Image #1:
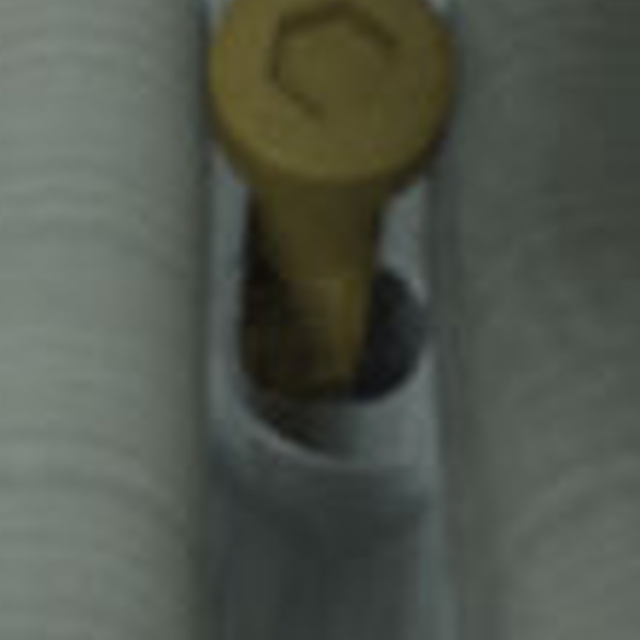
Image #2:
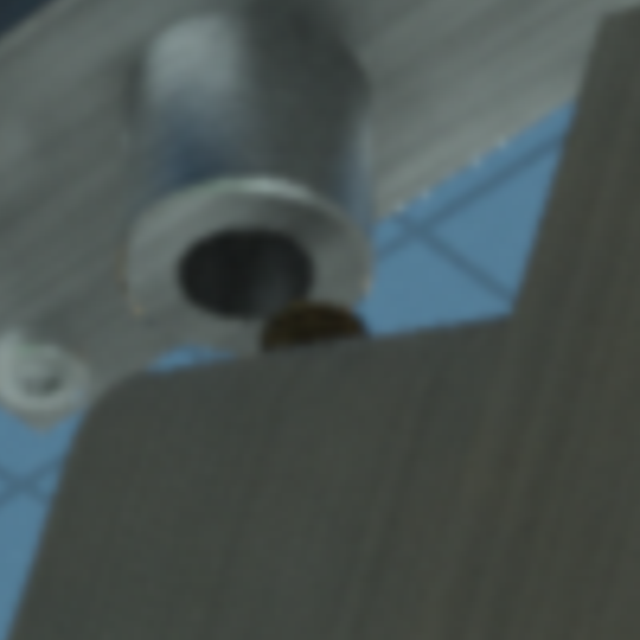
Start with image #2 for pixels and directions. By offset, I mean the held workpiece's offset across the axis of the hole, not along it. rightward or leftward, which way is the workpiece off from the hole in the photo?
rightward
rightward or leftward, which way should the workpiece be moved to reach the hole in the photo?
leftward
